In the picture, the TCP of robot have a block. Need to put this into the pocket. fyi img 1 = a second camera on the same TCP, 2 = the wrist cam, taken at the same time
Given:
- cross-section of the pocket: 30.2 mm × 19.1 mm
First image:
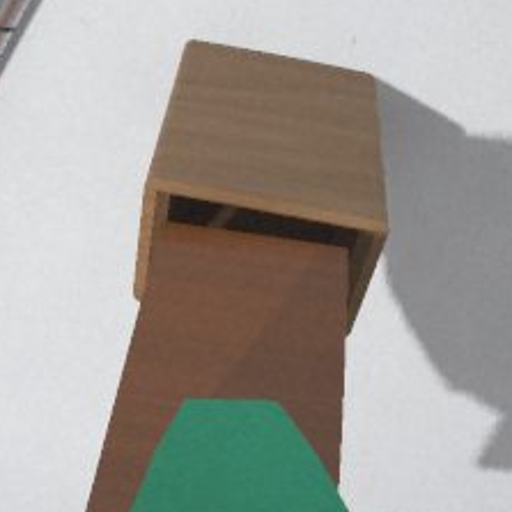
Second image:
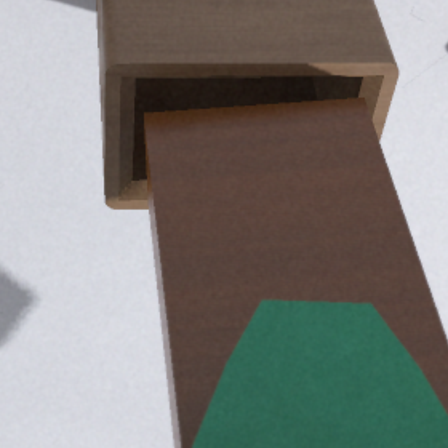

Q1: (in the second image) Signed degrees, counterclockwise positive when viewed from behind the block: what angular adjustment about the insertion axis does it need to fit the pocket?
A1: -4
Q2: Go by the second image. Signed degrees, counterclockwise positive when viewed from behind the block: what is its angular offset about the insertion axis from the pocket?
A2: +4
